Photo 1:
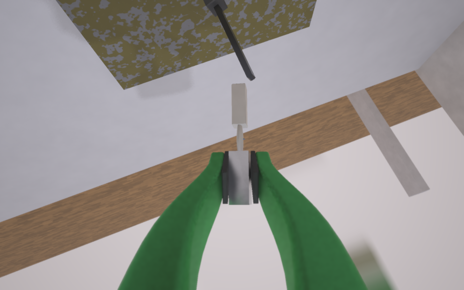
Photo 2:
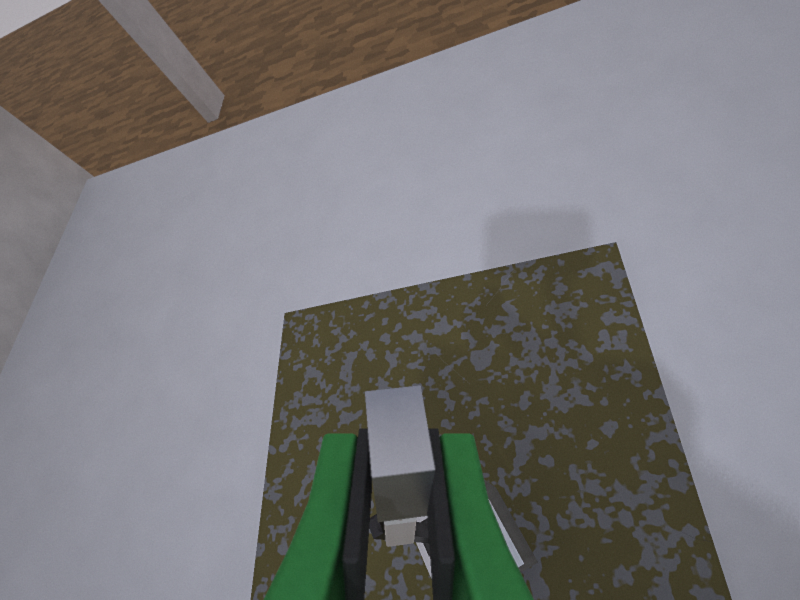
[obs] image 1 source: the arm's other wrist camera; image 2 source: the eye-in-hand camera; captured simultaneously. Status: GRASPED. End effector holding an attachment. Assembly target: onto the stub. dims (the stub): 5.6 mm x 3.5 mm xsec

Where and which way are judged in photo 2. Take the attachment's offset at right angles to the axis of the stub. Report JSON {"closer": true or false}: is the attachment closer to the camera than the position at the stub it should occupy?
{"closer": true}

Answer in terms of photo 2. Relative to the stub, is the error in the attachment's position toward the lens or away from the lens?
Toward the lens

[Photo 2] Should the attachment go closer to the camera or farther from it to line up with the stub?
Farther

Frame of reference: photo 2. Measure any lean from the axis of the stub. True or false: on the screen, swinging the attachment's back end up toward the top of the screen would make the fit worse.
True

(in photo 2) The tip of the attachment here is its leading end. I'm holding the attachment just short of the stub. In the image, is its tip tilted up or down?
Down

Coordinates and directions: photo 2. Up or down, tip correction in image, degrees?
Up 13°

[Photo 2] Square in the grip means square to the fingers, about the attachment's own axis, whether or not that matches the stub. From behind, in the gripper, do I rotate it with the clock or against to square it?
with

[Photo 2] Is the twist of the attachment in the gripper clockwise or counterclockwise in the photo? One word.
counterclockwise

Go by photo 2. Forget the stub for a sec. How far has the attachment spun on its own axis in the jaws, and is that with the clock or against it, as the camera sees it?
7 degrees against the clock

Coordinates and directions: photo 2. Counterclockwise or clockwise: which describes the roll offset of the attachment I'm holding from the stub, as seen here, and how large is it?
Clockwise, 17°.

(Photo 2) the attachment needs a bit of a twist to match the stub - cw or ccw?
ccw

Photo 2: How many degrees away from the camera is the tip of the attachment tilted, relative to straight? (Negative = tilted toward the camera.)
19°
